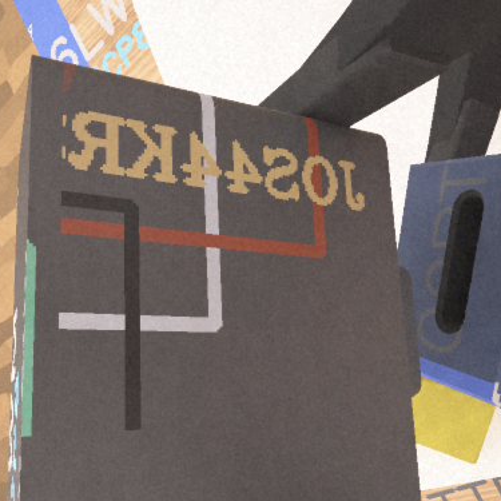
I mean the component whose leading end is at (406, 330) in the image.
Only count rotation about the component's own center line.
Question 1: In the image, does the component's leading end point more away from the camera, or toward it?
away
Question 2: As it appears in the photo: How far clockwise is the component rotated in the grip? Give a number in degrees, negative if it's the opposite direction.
-9
